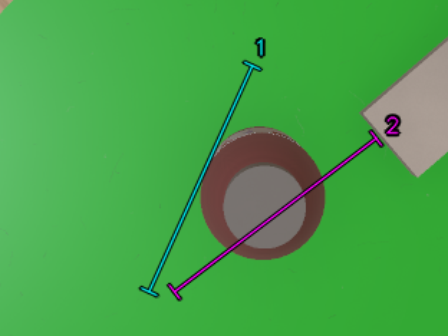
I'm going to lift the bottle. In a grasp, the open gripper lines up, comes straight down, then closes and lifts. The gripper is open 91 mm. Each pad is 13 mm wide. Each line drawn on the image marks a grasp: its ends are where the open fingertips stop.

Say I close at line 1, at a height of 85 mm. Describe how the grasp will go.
It slips out as the fingers close.
